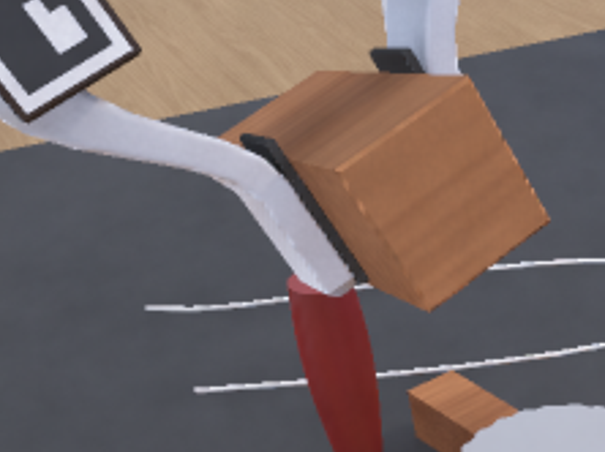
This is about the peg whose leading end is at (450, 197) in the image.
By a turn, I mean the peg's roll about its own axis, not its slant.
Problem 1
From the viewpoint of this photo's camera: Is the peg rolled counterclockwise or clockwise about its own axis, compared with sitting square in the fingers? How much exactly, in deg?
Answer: counterclockwise, 0.8 degrees
